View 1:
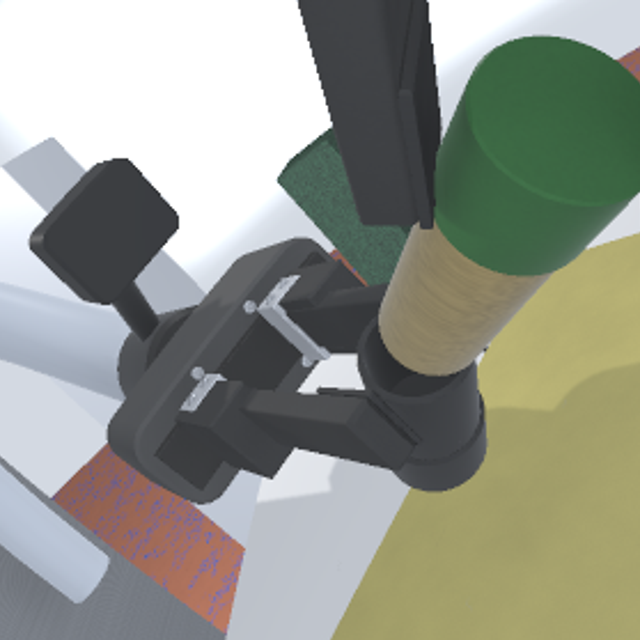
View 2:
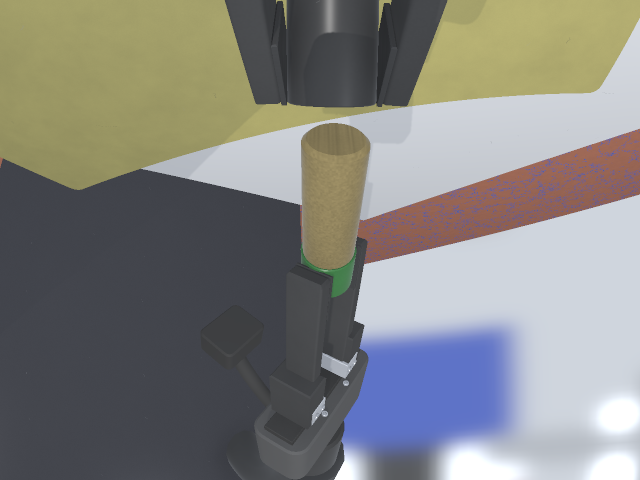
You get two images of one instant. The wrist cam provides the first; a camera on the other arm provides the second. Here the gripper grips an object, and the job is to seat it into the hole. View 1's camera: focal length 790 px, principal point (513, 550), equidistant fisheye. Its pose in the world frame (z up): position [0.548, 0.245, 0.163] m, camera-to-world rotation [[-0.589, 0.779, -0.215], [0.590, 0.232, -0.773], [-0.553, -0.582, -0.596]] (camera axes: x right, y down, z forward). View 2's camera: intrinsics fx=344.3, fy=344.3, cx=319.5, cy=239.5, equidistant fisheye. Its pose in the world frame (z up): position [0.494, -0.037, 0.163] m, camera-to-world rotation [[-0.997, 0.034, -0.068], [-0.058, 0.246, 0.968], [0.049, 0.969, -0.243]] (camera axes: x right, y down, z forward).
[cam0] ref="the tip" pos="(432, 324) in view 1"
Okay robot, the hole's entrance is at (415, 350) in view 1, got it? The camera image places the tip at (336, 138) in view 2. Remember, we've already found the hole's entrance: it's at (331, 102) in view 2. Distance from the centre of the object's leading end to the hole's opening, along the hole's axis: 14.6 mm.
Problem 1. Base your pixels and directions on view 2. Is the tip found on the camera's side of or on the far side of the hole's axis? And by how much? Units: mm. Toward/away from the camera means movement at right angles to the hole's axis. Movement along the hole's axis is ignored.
5.8 mm to the far side

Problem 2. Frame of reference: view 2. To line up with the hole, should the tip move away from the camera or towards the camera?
Towards

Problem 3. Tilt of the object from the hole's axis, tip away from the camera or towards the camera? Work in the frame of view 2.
Towards

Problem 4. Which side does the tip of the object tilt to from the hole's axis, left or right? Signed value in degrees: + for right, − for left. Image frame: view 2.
2

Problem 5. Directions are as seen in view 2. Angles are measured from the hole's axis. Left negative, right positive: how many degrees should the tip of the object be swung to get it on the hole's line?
-2°
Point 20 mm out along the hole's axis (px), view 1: (406, 309)
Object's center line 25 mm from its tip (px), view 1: (455, 287)
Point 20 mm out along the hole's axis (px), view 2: (331, 155)
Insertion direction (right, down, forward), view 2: [0.00, -0.87, -0.49]
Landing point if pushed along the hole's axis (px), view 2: (336, 100)
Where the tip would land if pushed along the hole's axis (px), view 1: (437, 354)
